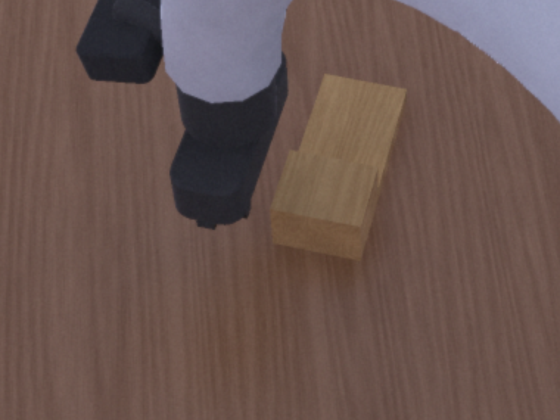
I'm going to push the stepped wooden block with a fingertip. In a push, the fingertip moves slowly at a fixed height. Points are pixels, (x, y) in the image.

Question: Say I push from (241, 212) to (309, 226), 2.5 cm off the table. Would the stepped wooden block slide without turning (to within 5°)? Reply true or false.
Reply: false
